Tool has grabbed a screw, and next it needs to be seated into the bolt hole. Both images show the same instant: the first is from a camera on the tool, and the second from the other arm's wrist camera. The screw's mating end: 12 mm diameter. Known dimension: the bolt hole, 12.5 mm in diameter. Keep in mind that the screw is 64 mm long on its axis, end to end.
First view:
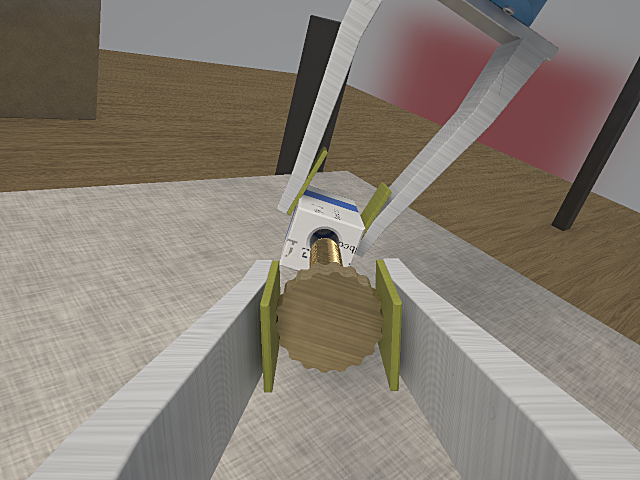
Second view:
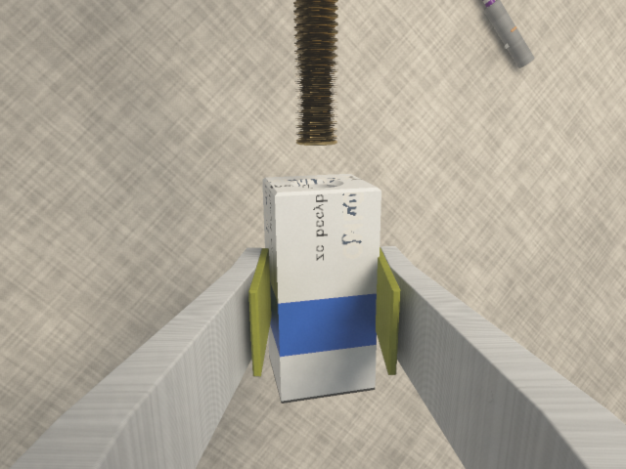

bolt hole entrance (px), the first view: [324, 244]
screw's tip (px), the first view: [325, 252]
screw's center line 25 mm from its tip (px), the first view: [326, 273]
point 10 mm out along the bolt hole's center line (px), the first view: [325, 251]
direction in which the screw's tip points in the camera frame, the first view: [-0.01, -0.26, 0.96]
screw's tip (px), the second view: [316, 143]
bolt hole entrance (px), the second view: [316, 183]
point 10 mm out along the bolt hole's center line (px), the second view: [316, 147]
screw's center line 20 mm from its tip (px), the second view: [316, 67]
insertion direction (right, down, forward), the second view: [0.01, 0.96, 0.27]
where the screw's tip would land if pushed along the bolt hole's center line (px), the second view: [316, 183]
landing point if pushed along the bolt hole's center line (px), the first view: [324, 244]
